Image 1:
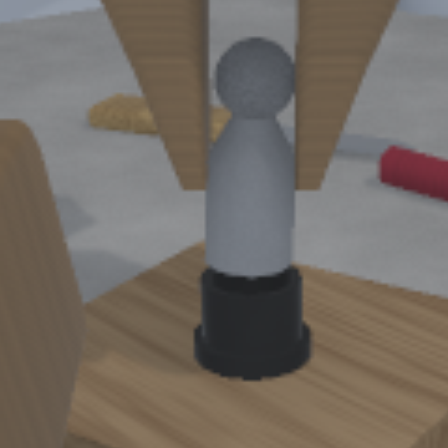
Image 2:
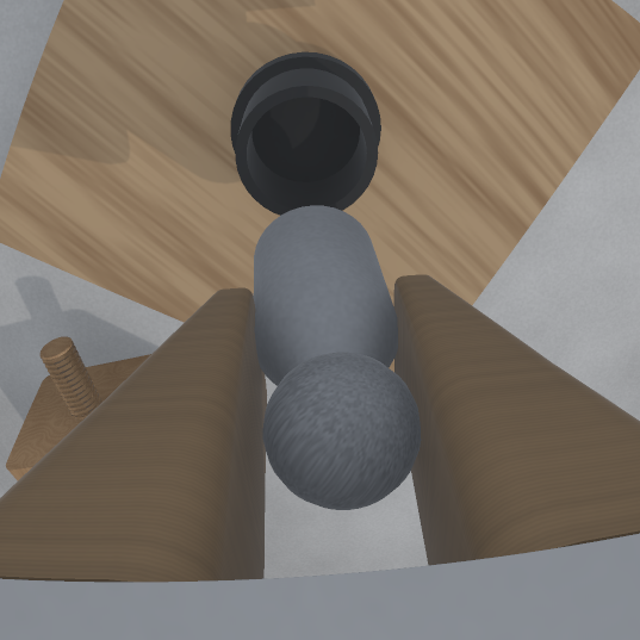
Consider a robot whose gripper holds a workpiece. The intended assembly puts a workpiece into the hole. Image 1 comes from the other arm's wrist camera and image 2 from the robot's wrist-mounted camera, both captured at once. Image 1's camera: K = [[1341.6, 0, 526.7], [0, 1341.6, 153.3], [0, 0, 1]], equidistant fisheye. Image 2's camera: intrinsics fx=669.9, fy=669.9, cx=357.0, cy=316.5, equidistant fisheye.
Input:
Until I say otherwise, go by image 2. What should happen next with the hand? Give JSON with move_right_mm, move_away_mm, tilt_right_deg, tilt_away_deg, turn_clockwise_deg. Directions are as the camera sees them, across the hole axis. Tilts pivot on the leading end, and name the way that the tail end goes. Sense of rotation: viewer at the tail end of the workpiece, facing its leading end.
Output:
{"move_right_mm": -0.4, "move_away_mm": -13.3, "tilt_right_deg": -3, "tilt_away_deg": 0, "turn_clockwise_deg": 0}
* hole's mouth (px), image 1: [250, 276]
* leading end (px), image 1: [248, 260]
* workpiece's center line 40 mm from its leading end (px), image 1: [256, 68]
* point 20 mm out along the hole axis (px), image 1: [249, 188]
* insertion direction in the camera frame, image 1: [-0.05, 0.95, 0.30]
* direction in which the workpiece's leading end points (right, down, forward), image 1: [-0.10, 0.95, 0.29]
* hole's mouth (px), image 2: [306, 155]
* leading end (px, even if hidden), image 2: [314, 259]
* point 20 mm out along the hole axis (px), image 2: [308, 205]
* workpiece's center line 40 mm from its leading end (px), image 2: [344, 444]
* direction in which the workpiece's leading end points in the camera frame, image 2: [-0.13, -0.53, 0.84]
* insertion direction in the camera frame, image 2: [-0.08, -0.54, 0.84]
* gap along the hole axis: 9.3 mm
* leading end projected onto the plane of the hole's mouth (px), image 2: [312, 233]
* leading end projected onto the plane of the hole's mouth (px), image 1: [249, 302]
